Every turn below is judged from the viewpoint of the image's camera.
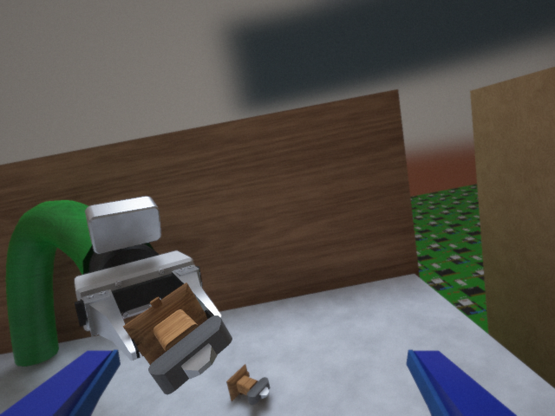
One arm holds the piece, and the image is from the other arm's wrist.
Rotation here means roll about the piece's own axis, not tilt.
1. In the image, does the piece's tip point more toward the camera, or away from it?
Toward

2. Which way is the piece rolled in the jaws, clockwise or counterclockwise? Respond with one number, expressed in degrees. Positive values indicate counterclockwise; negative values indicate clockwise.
19
